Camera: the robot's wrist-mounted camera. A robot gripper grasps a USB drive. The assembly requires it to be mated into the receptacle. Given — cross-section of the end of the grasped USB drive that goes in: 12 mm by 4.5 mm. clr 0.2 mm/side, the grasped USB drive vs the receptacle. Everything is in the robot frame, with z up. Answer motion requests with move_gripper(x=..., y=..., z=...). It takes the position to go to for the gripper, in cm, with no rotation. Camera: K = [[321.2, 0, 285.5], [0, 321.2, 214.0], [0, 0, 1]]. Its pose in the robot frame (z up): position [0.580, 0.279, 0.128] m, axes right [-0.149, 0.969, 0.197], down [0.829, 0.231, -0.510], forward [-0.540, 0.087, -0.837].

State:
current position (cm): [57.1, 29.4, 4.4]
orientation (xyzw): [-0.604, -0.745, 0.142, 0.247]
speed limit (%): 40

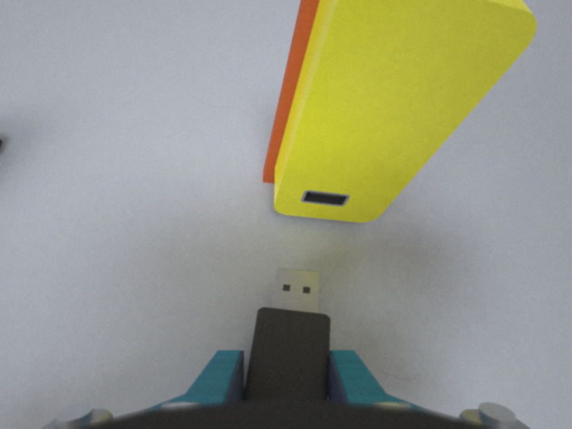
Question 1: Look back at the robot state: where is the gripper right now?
[57.1, 29.4, 4.4]

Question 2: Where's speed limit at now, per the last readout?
40%

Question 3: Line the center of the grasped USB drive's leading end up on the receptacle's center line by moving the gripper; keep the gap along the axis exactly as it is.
move_gripper(x=57.0, y=30.1, z=5.0)
